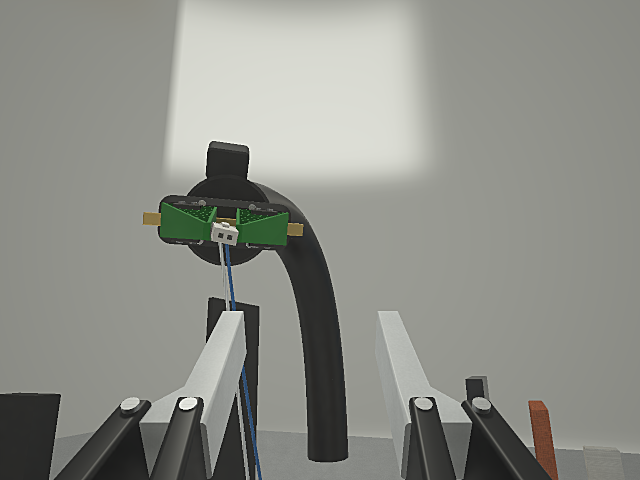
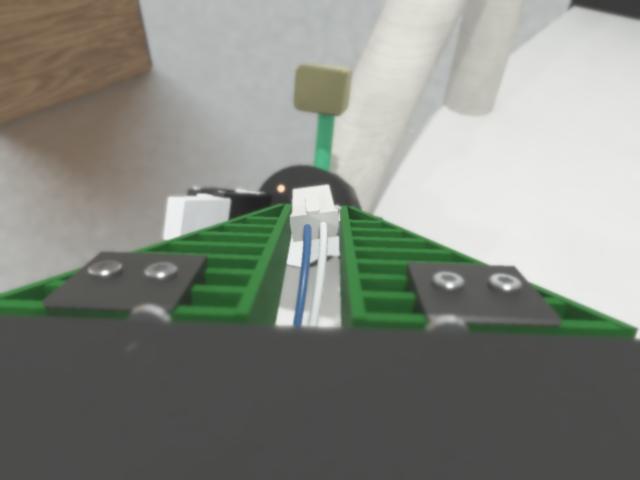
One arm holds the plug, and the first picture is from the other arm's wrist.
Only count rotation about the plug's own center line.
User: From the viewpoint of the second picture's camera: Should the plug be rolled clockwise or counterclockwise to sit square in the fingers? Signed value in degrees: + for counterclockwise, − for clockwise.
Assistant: -8.6
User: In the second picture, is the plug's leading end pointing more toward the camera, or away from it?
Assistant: Away
